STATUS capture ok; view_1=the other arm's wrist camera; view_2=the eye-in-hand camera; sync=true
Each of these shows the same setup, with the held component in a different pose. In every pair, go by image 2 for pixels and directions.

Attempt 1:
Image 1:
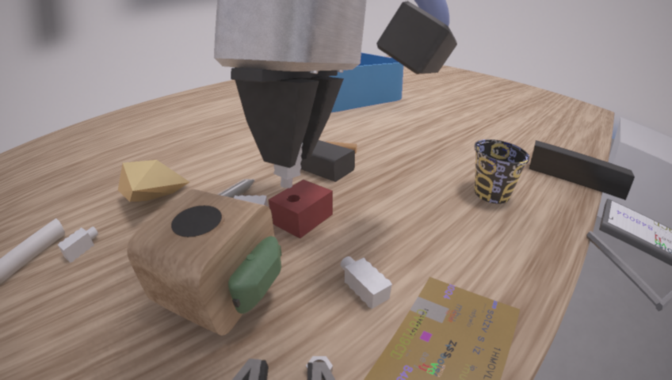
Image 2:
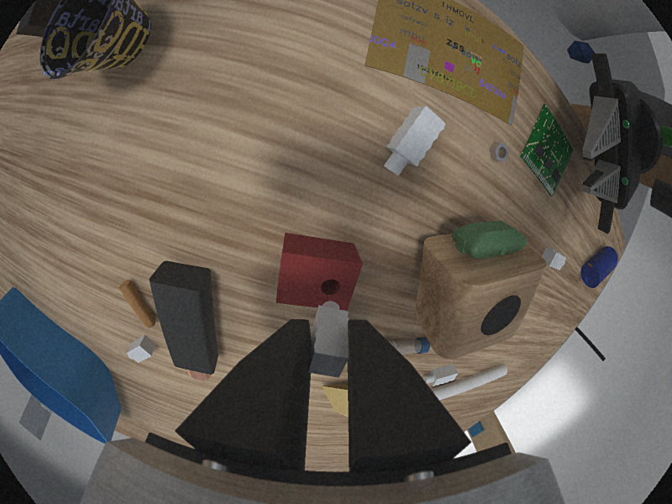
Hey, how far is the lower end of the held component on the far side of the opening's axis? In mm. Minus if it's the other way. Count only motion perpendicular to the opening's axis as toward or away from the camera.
5

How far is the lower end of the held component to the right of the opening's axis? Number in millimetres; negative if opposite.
-2

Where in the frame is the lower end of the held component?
x=330, y=307

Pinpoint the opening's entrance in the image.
x=330, y=287

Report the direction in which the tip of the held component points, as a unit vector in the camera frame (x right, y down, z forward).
[0.01, -0.44, 0.90]

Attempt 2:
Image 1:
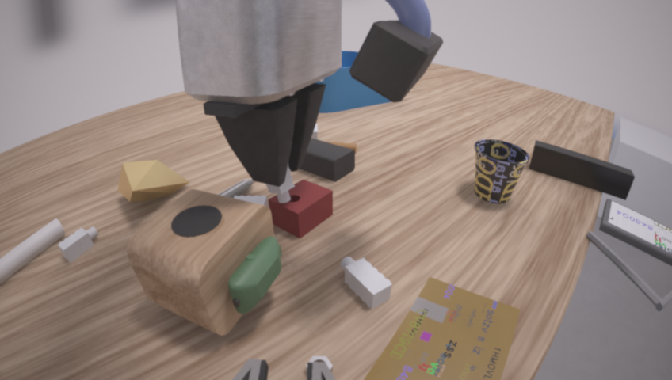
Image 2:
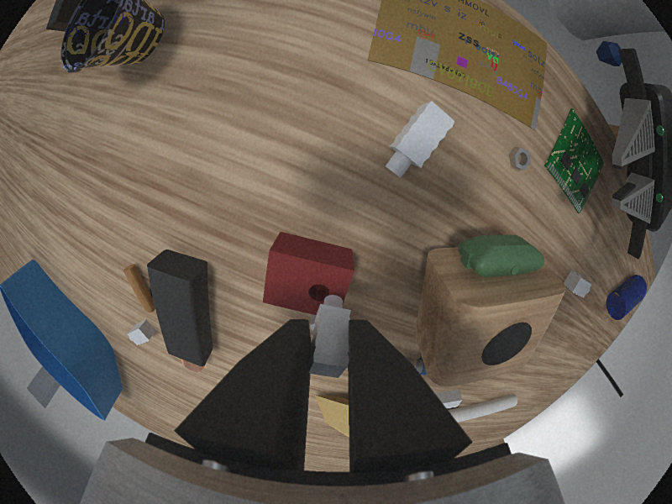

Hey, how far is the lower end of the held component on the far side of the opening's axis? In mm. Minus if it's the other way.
2

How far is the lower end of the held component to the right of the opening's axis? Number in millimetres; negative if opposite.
6

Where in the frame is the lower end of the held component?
x=333, y=300

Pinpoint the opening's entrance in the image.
x=319, y=293

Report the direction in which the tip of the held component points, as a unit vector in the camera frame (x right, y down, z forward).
[0.06, -0.65, 0.76]

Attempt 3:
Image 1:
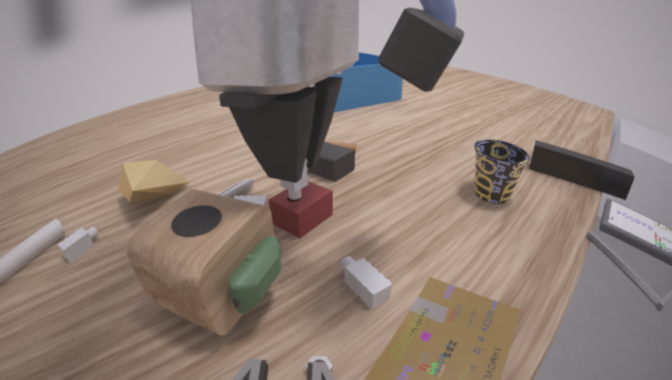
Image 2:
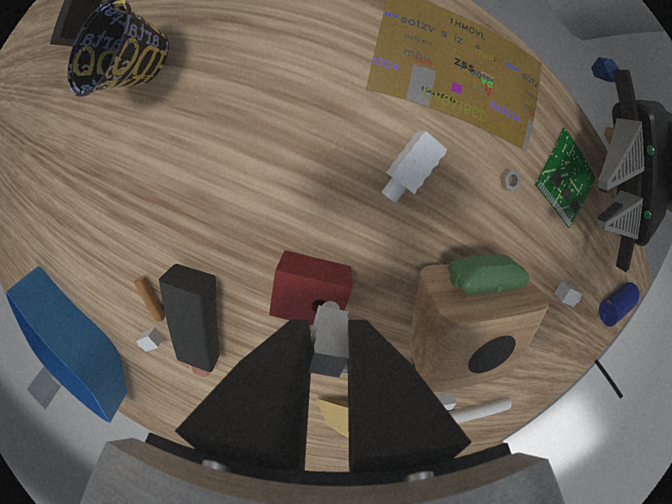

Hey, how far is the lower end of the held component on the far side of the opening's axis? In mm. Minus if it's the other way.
-4

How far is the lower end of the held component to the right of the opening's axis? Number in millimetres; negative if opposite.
4

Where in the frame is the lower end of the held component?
x=330, y=307

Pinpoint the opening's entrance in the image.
x=320, y=307

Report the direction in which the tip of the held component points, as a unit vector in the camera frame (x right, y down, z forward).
[0.01, -0.44, 0.90]

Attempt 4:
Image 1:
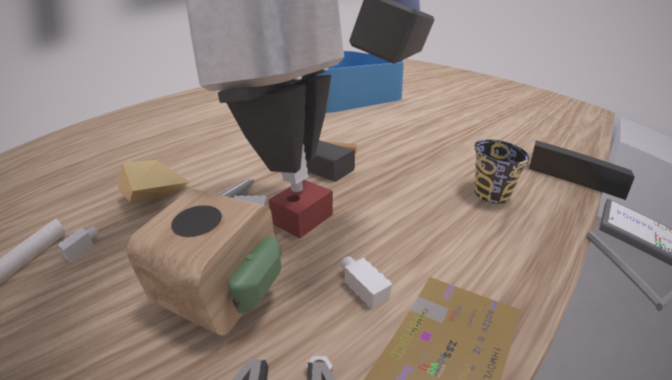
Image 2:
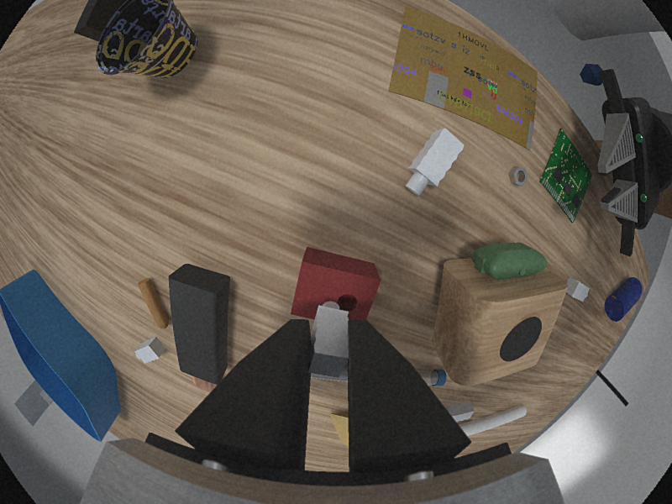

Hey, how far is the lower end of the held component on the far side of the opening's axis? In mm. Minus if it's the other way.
1

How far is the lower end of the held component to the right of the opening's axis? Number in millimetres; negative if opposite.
-7

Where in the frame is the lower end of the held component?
x=330, y=307

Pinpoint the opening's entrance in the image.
x=347, y=303

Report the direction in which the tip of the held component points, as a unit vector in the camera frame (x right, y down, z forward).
[0.01, -0.44, 0.90]
